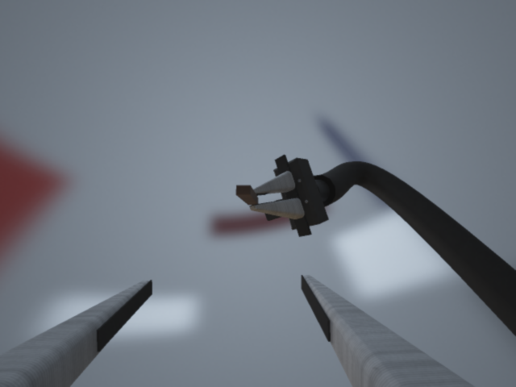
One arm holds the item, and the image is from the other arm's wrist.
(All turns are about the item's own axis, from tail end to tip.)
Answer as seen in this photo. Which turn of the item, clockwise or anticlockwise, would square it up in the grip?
anticlockwise
